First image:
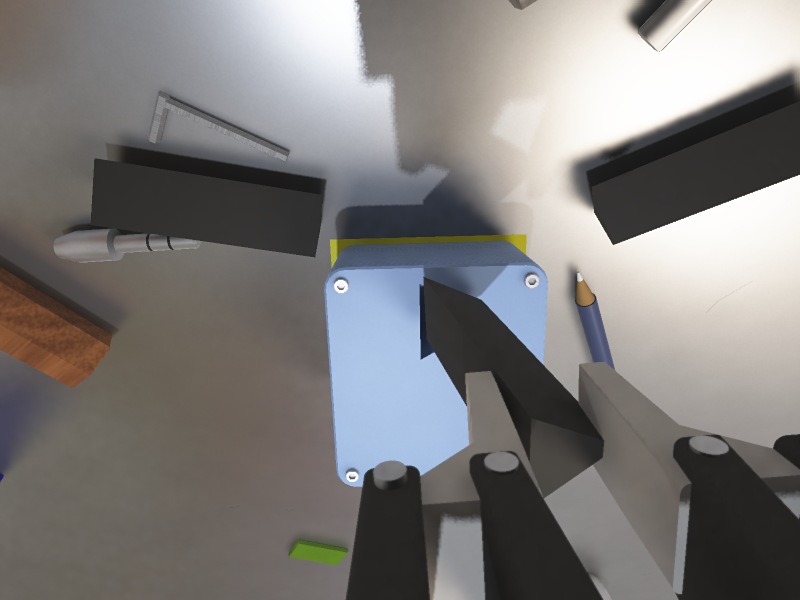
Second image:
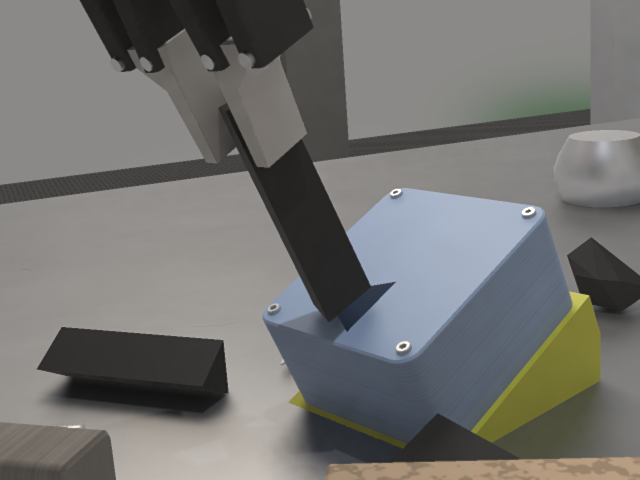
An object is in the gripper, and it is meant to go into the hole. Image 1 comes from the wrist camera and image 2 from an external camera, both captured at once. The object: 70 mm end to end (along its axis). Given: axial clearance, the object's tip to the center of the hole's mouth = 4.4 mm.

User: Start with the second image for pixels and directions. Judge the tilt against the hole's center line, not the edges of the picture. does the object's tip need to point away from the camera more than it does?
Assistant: yes
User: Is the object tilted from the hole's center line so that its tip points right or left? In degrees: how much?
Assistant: 1° right
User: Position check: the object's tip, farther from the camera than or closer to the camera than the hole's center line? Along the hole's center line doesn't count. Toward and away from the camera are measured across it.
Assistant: Closer
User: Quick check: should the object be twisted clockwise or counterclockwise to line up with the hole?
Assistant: clockwise
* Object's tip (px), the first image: (444, 305)
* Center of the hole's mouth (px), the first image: (443, 322)
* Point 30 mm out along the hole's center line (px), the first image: (453, 359)
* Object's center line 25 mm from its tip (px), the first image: (472, 343)
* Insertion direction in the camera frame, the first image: [-0.01, -0.28, 0.96]
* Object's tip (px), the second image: (337, 304)
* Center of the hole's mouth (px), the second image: (355, 301)
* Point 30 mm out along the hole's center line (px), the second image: (322, 226)
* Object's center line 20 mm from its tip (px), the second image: (311, 249)
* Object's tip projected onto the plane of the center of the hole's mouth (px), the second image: (342, 315)
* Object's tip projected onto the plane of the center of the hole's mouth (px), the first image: (442, 301)
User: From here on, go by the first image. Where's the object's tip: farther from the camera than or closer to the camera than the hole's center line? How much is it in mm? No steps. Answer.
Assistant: 6.5 mm closer
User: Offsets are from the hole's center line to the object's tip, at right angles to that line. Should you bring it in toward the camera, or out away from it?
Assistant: Out away from it
